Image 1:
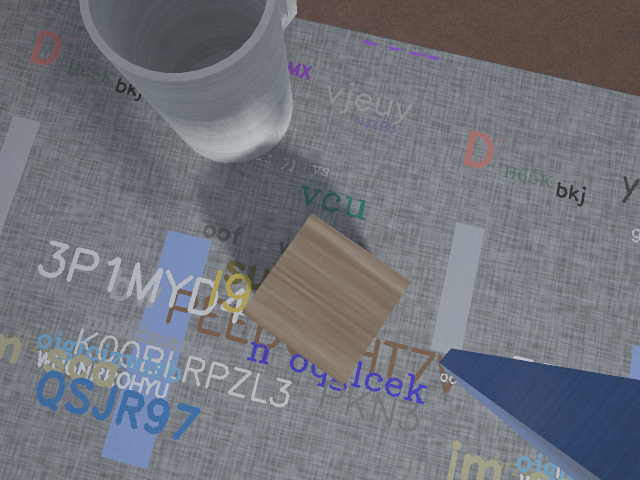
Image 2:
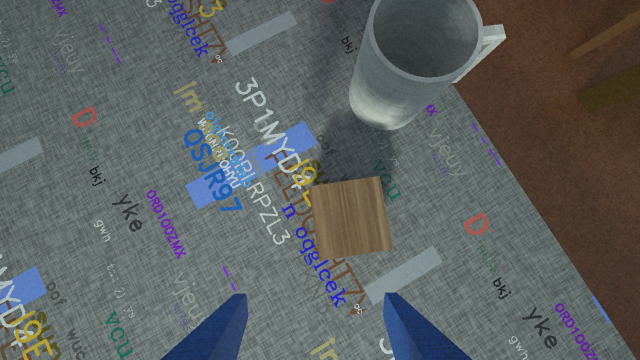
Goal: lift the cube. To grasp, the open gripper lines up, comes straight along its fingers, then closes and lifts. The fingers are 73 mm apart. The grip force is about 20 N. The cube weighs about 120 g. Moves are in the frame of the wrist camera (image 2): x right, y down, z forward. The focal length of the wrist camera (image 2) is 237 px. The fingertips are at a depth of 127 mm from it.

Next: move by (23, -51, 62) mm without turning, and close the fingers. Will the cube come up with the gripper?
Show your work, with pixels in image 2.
Open fingertips: (299, 199) and (391, 199)
Their height above the table: 56 mm
Way in: clear.
The fingers overlap it by 5 mm from their tips.
Width at the pads: 60 mm
Once gripped, the pads press on it about 15° from head-on.
Weight: about 120 g
Center of mass: (345, 216)
The pads can hold that.
Answer: Yes
